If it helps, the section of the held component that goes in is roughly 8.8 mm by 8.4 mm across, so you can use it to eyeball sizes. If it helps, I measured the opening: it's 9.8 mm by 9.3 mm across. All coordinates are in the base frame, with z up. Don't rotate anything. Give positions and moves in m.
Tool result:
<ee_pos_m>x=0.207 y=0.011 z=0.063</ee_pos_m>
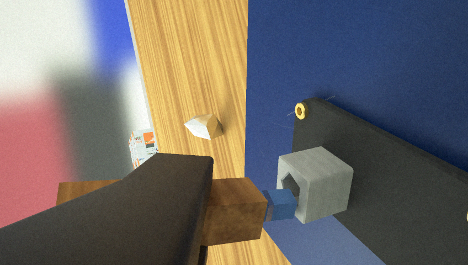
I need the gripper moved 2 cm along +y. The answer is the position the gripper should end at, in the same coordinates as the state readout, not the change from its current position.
x=0.207 y=0.031 z=0.063
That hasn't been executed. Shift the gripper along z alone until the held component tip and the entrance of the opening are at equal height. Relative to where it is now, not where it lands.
x=0.000 y=0.000 z=-0.001
